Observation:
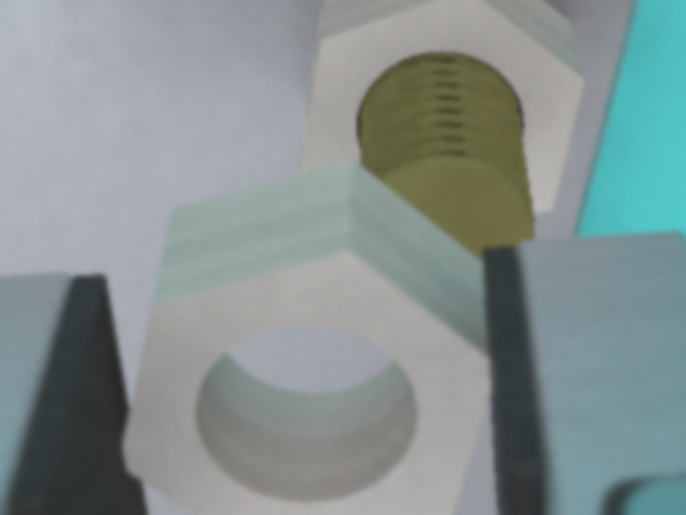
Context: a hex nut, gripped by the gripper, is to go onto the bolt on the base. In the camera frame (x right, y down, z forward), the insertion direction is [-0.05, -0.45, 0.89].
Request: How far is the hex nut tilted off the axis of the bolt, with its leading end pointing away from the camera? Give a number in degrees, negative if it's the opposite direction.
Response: 0

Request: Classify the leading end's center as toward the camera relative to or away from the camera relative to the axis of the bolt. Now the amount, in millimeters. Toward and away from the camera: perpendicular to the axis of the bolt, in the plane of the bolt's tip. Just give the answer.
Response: Away, 0.4 mm
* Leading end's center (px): (313, 311)
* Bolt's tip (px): (447, 236)
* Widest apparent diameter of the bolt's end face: 176 px
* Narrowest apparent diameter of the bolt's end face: 148 px
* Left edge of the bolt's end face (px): (359, 237)
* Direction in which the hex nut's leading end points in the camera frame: [-0.05, -0.45, 0.89]
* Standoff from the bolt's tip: 7.7 mm
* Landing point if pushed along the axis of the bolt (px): (317, 243)
